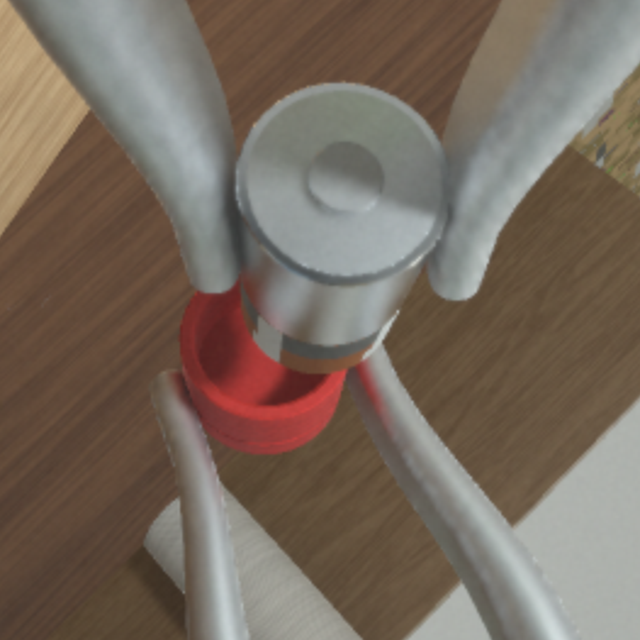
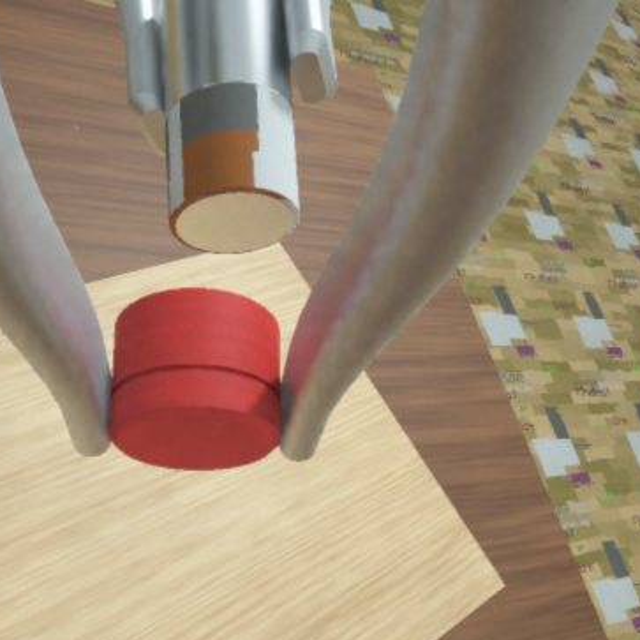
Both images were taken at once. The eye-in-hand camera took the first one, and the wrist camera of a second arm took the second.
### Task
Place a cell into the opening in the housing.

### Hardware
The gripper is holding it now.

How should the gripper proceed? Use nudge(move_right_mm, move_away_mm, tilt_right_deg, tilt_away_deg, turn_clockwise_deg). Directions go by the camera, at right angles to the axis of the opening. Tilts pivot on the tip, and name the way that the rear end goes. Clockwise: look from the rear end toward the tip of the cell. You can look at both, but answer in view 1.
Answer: nudge(-8.3, 1.2, 0, 9, 0)
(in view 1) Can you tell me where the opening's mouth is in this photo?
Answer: [266, 337]
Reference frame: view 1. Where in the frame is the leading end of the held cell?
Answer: [317, 299]
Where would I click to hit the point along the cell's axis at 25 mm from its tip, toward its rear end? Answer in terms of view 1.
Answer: [329, 250]
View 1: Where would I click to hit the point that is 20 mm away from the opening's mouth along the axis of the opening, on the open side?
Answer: [269, 290]
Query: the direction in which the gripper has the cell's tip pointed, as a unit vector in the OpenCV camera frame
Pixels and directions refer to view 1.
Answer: [-0.08, 0.21, 0.97]
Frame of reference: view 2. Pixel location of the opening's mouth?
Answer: [197, 332]
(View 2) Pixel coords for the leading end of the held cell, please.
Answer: [234, 225]
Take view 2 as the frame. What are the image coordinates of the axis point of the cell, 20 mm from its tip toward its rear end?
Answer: [229, 129]
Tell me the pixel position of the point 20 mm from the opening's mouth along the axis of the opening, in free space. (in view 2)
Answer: [199, 243]
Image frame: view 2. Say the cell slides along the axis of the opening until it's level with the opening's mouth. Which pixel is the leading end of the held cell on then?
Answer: [233, 321]
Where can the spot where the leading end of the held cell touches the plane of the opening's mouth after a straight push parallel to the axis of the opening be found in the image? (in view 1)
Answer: [309, 347]
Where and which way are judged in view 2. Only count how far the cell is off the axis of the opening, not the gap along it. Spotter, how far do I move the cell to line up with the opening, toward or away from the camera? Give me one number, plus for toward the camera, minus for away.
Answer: -5 mm
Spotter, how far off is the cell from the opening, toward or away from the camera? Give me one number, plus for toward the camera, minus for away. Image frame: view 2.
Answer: +5 mm
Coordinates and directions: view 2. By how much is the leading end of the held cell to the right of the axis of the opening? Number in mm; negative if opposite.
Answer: +7
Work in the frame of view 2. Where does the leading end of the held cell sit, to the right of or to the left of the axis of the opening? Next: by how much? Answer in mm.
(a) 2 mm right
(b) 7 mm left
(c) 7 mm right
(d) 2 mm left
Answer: c
